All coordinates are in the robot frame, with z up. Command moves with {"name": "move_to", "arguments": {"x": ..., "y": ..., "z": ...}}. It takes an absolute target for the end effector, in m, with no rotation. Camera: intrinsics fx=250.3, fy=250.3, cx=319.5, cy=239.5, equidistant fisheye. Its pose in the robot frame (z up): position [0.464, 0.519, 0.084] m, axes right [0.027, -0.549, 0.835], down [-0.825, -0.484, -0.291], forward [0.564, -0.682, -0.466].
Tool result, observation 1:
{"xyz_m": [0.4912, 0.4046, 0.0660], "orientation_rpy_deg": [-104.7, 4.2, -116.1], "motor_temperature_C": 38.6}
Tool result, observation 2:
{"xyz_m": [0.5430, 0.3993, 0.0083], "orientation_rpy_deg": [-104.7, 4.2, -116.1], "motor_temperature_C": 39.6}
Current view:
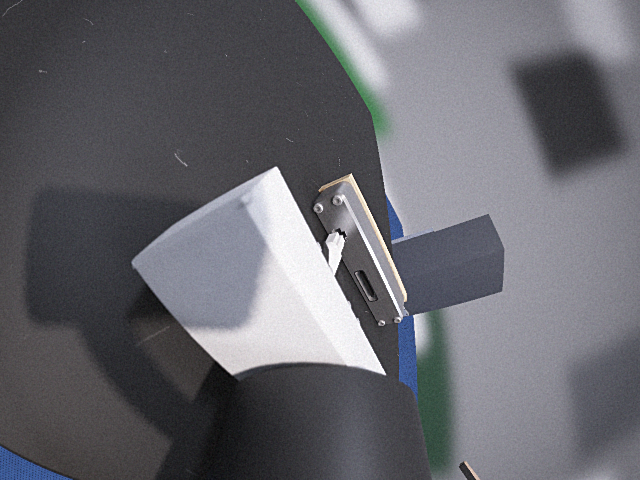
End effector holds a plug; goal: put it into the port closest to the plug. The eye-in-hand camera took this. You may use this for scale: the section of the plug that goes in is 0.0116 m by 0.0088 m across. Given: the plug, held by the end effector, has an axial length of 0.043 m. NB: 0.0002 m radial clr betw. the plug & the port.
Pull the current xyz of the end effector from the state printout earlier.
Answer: [0.5430, 0.3993, 0.0083]
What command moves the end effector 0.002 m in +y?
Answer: {"name": "move_to", "arguments": {"x": 0.5430, "y": 0.4013, "z": 0.0083}}
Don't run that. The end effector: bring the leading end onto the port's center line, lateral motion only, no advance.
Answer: {"name": "move_to", "arguments": {"x": 0.5430, "y": 0.3992, "z": 0.0093}}
